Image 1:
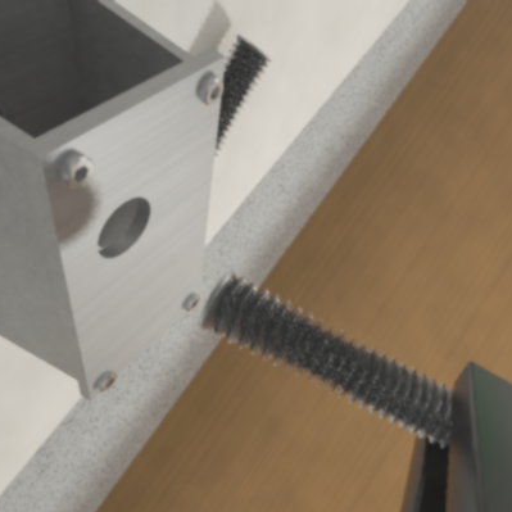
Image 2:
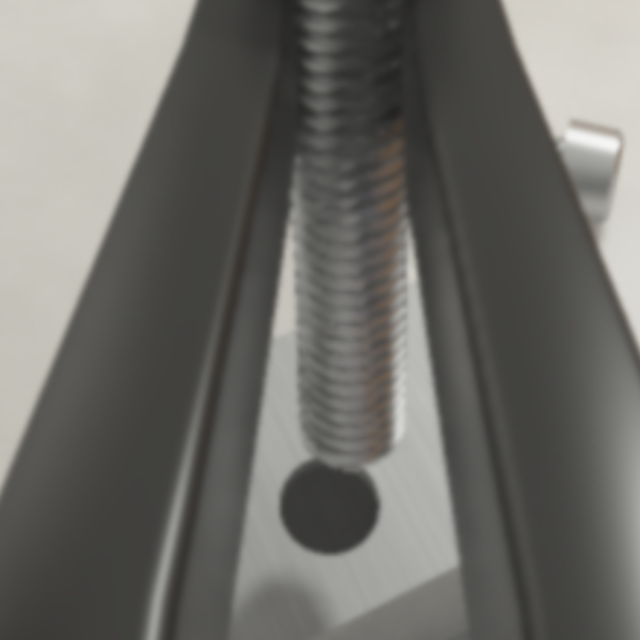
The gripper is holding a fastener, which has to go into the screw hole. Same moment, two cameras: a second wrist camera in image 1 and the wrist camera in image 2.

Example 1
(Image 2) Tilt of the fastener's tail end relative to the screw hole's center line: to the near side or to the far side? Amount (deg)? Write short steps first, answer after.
Tip at [350, 426]
50 mm back along its center line: [350, 169]
If it were straight, that would be at [361, 208]
The difference has a component of 41.5 px to the far side
At about 6.22 px/mm, that's 41.5 / 6.22 = 6.7 mm
Its tail end leans asin(6.7 / 50) = 8° that way, so its tip points to the near side
Answer: far side, 8°
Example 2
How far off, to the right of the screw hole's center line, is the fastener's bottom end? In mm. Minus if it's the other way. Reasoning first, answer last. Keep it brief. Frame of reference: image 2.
Tip at [350, 426], screw hole at [329, 503]
Gap along the axis ≈ 24.2 mm
Pushed straight in, it lands at [346, 507]
Its miss has a component of 16.9 px right
Scale that way ≈ 6.23 px/mm
Offset = 16.9 / 6.23 = 2.7 mm
Answer: +2.7
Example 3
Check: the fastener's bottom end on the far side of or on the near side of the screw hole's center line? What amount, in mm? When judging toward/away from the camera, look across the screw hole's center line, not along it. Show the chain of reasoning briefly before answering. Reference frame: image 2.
Image 2: tip at [350, 426], screw hole at [329, 503]
Image 1: tip at [214, 298], screw hole at [125, 228]
Let g be the gap along the axis, d the offset away from image 2's camera, and s the offset to the right in image 2
s ≈ 2.7 mm
In image 2 it looks 10.5 mm out along the axis: 0.45 g + 0.89 d - 0.01 s = 10.5
In image 1 it looks 22.3 mm out along the axis: 0.91 g + 0.37 d + 0.21 s = 22.3
Solving: g = 24.0 mm, d = -0.3 mm
Answer: near side, 0.3 mm
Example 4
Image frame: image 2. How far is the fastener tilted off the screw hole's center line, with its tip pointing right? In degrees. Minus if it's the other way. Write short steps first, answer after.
Tip at [350, 426]
50 mm back along its center line: [350, 169]
If it were straight, that would be at [361, 208]
The difference has a component of 12.6 px left
At about 7.91 px/mm, that's 12.6 / 7.91 = 1.6 mm
Its tail end leans asin(1.6 / 50) = 2° that way, so its tip points right
Answer: +2
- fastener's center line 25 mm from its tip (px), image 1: [312, 349]
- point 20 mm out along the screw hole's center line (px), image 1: [204, 278]
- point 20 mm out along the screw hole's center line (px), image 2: [332, 437]
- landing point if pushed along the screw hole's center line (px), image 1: [120, 238]
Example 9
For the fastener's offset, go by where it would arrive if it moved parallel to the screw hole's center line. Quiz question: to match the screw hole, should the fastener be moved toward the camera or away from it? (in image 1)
Toward it
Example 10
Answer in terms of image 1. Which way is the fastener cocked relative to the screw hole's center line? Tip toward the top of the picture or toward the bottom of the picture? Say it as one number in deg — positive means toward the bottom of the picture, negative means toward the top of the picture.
+5
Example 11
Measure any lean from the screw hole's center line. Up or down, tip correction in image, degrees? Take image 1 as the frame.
Up 5°
